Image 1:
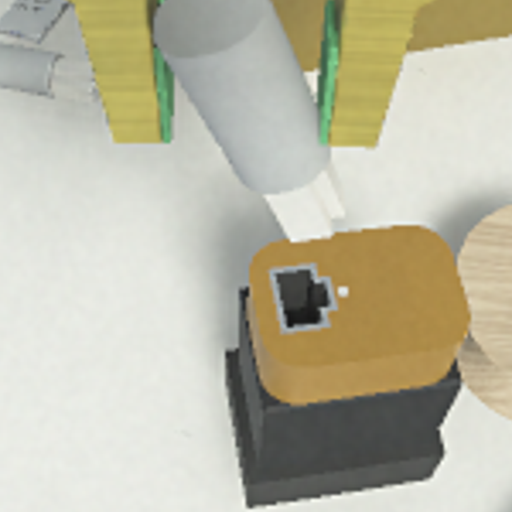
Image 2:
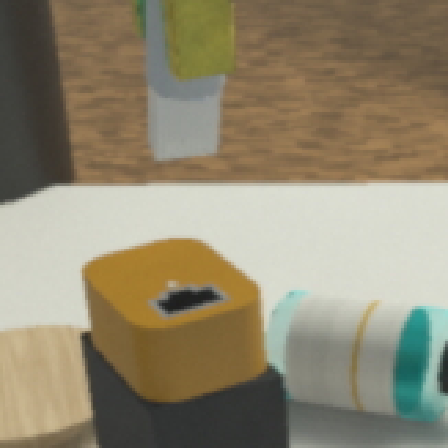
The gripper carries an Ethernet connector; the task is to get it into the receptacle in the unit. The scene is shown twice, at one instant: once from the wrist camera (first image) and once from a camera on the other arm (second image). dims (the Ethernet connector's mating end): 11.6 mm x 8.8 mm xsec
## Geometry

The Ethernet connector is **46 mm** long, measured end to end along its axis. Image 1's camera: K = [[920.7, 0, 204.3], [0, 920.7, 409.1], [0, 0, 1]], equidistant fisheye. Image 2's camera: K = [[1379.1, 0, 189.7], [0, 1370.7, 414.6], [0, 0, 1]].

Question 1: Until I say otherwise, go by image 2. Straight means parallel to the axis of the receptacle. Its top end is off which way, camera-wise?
Toward the camera.
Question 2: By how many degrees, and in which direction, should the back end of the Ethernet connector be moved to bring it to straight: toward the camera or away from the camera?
18°, away from the camera
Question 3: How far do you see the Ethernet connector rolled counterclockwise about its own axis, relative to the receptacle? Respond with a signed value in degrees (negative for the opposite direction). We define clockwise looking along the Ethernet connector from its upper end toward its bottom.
-10
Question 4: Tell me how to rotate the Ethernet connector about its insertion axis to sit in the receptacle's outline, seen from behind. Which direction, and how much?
Counterclockwise, 10 degrees
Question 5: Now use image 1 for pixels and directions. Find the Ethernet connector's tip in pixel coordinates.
[311, 208]
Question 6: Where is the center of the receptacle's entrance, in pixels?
[298, 297]
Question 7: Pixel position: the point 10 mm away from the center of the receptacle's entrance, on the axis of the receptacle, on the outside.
[302, 269]
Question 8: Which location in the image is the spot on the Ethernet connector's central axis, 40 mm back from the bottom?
[224, 43]
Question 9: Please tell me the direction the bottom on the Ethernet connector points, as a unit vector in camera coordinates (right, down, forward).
[0.36, 0.33, 0.87]
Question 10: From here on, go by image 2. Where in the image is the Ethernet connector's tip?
[182, 147]
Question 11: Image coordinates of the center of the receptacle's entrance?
[189, 301]
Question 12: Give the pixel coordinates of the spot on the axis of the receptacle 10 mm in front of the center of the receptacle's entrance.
[184, 254]
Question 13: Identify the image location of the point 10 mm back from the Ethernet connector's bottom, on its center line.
[184, 102]
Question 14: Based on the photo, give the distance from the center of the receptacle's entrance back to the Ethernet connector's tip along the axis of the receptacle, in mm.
31 mm
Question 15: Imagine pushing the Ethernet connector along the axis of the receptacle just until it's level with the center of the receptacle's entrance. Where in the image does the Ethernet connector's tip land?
[198, 299]
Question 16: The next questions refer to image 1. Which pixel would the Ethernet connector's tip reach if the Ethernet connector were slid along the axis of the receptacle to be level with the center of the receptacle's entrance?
[299, 306]
